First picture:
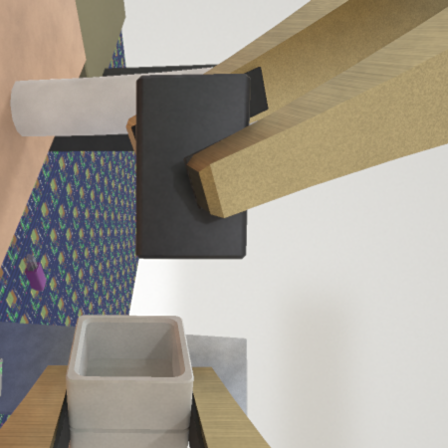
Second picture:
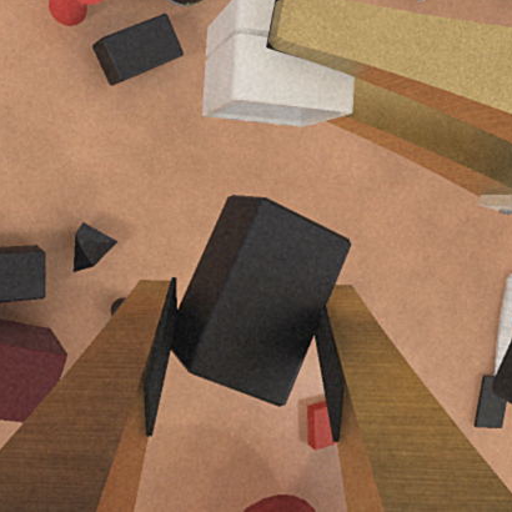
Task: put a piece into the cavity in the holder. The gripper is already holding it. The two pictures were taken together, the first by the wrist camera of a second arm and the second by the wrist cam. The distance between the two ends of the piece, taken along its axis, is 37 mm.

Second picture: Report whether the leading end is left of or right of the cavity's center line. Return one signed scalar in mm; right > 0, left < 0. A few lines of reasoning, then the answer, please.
Leading end at [288, 216], cavity at [272, 114]
Gap along the axis ≈ 24.6 mm
Pushed straight in, it lands at [294, 107]
Its miss has a component of 20.9 px right
Scale that way ≈ 4.24 px/mm
Offset = 20.9 / 4.24 = 4.9 mm
Final answer: 4.9

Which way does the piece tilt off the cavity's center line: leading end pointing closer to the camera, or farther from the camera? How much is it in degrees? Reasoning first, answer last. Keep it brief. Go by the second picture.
If it were straight, the piece would be seen about 91° from end-on
It's seen about 83° from end-on
Its back end leans 91 - 83 = 8° closer to the camera, so its leading end points farther from the camera
Final answer: farther, 8 deg

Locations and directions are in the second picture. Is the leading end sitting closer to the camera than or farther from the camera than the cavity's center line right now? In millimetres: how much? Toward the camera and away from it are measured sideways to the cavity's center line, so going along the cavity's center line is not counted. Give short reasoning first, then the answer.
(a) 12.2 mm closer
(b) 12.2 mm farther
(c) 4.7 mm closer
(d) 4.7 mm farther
The second picture: leading end at [288, 216], cavity at [272, 114]
The first picture: leading end at [186, 257], cavity at [129, 344]
Let g be the gap along the axis, d the offset away from the second picture's camera, and s the offset to the right in the second picture
s ≈ 4.9 mm
In the second picture it looks 22.3 mm out along the axis: 0.99 g + 0.16 d = 22.3
In the first picture it looks 13.1 mm across the axis (right is positive): -0.93 d + 0.36 s = 13.1
Solving: g = 24.5 mm, d = -12.2 mm
Final answer: a

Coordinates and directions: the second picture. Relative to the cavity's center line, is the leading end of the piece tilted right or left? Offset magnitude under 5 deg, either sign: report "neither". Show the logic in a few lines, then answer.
Leading end at [288, 216]
30 mm back along its center line: [234, 341]
If it were straight, that would be at [280, 350]
The difference has a component of 46.5 px left
At about 4.54 px/mm, that's 46.5 / 4.54 = 10.2 mm
Its back end leans asin(10.2 / 30) = 20° that way, so its leading end points right
Final answer: right

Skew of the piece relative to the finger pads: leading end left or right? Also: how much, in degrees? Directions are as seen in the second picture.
right, 23 deg

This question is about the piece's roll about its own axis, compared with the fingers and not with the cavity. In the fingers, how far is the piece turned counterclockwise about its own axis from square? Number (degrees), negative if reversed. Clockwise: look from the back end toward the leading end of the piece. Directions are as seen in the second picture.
-22
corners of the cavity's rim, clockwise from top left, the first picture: [86, 319], [173, 319], [181, 374], [77, 373]
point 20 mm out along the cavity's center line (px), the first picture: [130, 274]
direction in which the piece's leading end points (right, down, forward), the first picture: [0.00, 1.00, 0.09]
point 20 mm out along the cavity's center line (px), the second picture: [268, 195]
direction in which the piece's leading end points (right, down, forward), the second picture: [0.40, -0.91, 0.13]
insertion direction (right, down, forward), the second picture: [0.06, -1.00, 0.03]
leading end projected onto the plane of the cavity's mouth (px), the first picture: [181, 345]
